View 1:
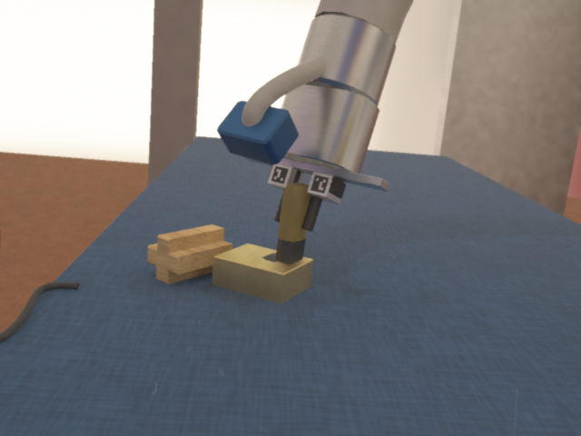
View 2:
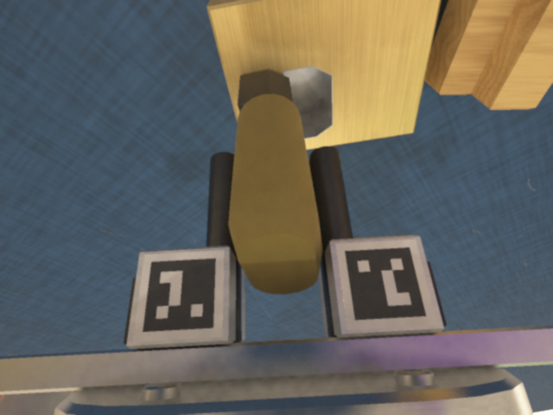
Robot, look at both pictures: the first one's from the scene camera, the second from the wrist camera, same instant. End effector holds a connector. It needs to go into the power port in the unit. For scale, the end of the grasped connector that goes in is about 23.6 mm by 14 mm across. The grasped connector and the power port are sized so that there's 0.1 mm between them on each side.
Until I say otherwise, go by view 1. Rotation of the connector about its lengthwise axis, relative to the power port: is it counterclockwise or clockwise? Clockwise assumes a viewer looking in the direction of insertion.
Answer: Counterclockwise

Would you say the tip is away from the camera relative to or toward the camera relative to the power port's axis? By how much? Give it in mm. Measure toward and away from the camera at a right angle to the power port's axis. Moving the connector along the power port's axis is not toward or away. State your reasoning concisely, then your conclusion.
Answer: View 1: tip at [288, 259], power port at [275, 257]
View 2: tip at [271, 106], power port at [310, 105]
Let g be the gap along the axis, d the offset away from view 1's camera, and s the offset to the right in view 1
s ≈ 10.0 mm
In view 1 it looks -1.3 mm out along the axis: 0.96 g + 0.29 d = -1.3
In view 2 it looks -3.8 mm out along the axis: 0.46 g + 0.86 d + 0.24 s = -3.8
Solving: g = 1.0 mm, d = -7.7 mm
So: 7.7 mm toward

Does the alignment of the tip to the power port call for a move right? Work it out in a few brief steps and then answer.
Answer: Tip at [288, 259], power port at [275, 257]
Gap along the axis ≈ 1.0 mm
Pushed straight in, it lands at [288, 261]
Its miss has a component of 12.9 px right
Scale that way ≈ 1.3 px/mm
Offset = 12.9 / 1.3 = 9.9 mm
So: No

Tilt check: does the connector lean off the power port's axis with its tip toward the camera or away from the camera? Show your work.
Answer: If it were straight, the connector would be seen about 73° from end-on
It's seen about 75° from end-on
Its rear end leans 75 - 73 = 2° away from the camera, so its tip points toward the camera
So: Toward
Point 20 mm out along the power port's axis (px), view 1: [277, 232]
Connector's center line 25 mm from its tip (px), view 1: [292, 228]
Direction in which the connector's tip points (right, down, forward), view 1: [-0.14, 0.97, 0.19]
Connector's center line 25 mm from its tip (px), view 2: [274, 156]
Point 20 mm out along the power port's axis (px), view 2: [320, 138]
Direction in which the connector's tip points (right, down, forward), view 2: [-0.04, -0.75, 0.67]
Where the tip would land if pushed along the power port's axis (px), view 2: [271, 105]

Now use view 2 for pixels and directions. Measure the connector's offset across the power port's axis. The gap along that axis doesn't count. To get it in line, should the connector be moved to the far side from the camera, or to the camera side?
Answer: To the far side from the camera, 3.2 mm.

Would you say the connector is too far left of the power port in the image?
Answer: Yes

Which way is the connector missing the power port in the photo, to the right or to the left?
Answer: It's missing it to the left.
